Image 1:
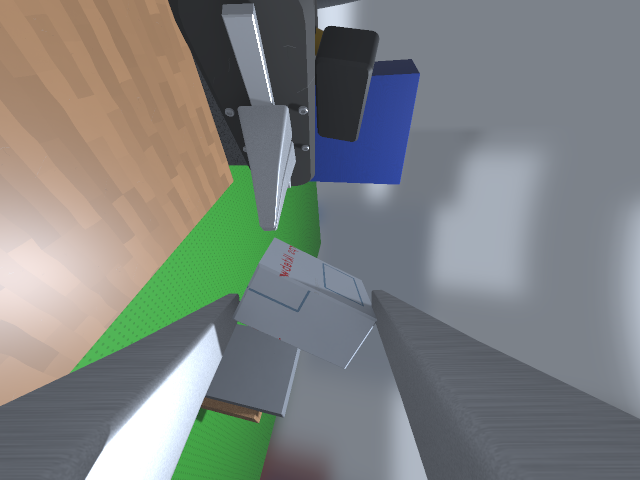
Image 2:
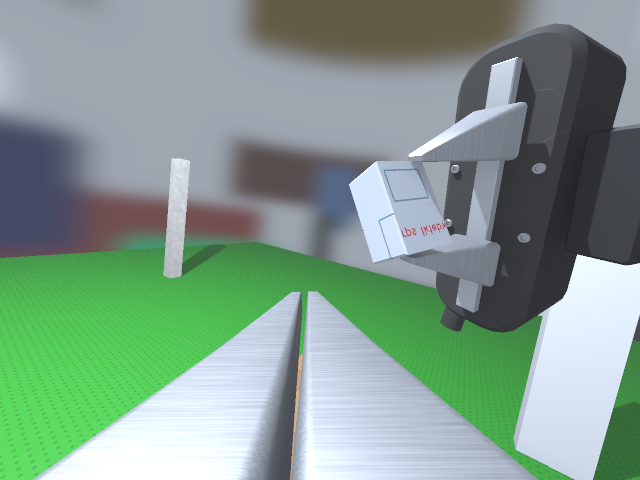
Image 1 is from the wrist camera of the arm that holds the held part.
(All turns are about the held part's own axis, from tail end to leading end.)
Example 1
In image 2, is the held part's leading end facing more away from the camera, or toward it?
toward
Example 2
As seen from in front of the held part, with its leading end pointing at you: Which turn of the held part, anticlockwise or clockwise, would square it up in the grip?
clockwise
